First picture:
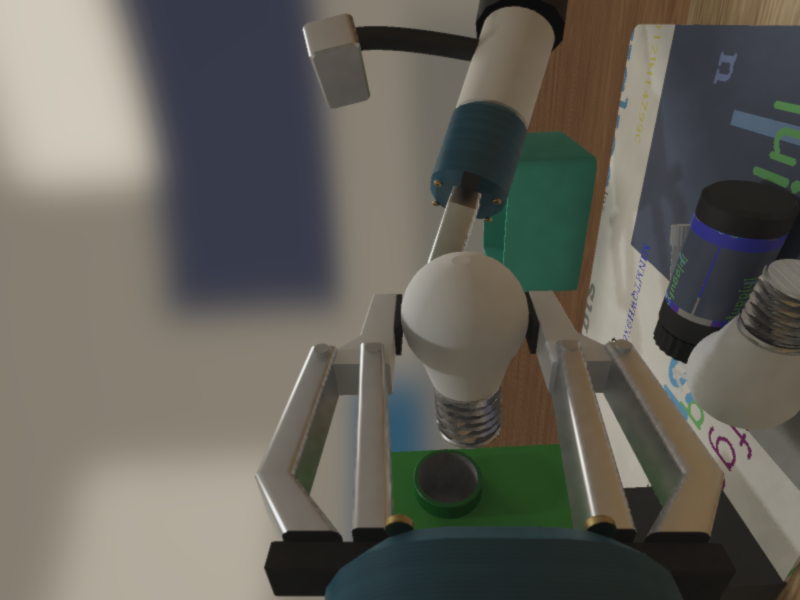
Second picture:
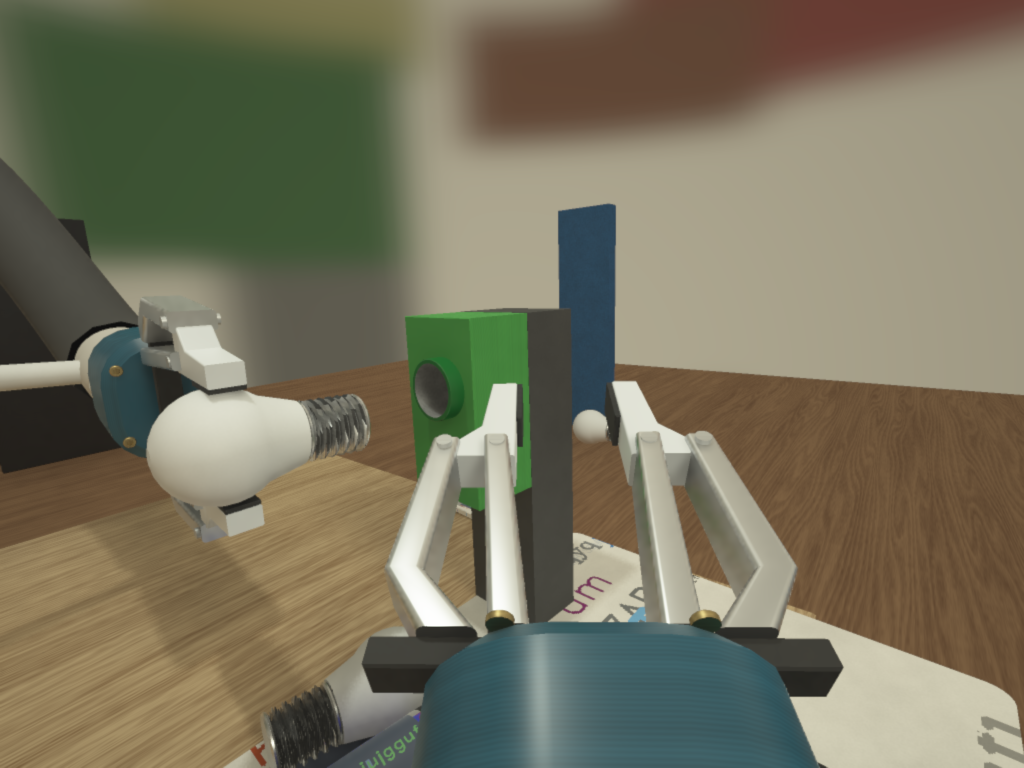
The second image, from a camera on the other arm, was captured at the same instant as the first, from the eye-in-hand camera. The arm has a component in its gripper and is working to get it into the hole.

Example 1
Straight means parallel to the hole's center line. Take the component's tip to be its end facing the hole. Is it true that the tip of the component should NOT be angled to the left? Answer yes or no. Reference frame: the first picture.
no
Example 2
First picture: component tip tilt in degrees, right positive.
3
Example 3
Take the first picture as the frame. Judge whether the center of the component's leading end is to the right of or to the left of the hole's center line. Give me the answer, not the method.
right
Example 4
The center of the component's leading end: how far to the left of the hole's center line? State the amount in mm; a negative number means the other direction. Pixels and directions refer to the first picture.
-8.6
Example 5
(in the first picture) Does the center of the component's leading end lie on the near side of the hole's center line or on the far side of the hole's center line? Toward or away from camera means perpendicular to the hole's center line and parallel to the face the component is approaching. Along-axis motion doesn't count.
near side
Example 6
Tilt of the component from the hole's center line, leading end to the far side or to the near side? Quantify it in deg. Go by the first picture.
0°
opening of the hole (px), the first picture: (447, 476)
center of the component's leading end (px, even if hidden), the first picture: (469, 424)
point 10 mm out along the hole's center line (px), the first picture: (447, 461)
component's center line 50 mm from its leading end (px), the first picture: (464, 323)
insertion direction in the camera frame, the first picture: [0.04, 0.85, 0.53]
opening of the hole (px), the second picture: (430, 390)
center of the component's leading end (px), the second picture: (356, 422)
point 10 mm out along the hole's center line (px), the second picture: (413, 394)
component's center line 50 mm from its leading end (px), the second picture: (231, 444)
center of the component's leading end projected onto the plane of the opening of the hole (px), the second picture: (426, 405)
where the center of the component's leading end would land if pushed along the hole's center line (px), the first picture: (467, 484)
